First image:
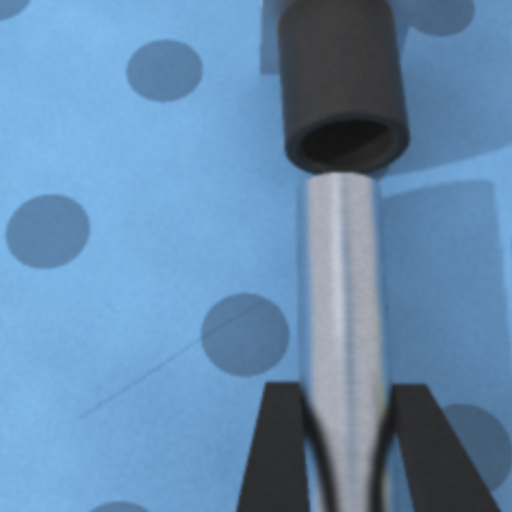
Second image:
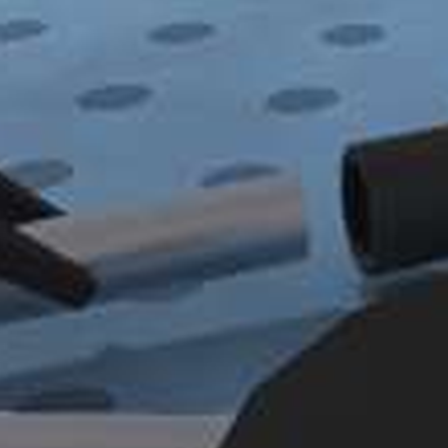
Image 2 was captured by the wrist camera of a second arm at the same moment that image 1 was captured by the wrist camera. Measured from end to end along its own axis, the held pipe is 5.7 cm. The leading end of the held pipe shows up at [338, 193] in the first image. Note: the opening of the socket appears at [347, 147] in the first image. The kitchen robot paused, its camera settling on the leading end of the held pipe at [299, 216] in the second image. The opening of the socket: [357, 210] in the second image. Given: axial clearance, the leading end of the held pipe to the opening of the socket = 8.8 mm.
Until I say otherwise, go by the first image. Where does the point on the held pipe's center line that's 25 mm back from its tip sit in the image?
[343, 336]
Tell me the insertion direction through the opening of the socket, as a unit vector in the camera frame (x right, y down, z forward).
[-0.03, -0.91, 0.42]
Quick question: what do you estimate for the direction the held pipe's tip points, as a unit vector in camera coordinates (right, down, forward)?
[0.01, -0.91, 0.41]
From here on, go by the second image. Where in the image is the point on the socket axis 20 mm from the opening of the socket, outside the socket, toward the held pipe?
[233, 236]
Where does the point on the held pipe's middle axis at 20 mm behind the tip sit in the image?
[172, 241]
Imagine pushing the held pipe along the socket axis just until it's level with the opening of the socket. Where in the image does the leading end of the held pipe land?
[353, 204]
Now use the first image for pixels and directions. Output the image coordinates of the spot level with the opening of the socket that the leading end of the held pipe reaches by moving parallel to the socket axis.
[333, 147]
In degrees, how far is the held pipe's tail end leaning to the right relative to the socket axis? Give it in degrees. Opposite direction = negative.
-3
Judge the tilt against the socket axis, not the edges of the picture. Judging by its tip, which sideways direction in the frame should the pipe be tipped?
Left
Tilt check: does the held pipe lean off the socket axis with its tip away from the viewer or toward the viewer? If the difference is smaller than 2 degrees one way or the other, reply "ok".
ok
